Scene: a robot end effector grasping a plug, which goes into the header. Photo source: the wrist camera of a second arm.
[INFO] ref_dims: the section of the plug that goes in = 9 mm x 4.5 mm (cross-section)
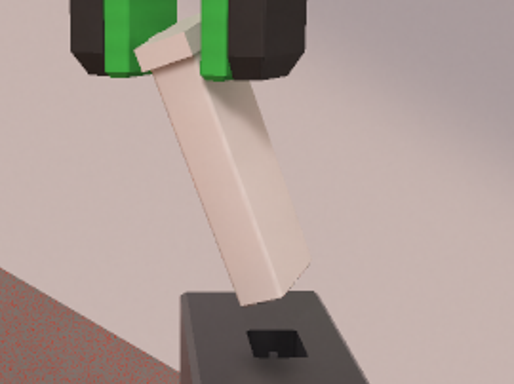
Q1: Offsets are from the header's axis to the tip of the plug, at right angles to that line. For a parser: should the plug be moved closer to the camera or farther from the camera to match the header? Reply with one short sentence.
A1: It should be moved closer to the camera.

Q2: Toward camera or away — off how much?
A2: 6.1 mm away from the camera.

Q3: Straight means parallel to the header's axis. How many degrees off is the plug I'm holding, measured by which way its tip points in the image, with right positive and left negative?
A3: 21°

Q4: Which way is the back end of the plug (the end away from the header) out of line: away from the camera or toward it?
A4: Toward it

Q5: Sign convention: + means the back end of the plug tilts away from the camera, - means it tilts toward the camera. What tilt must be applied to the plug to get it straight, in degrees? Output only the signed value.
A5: +5
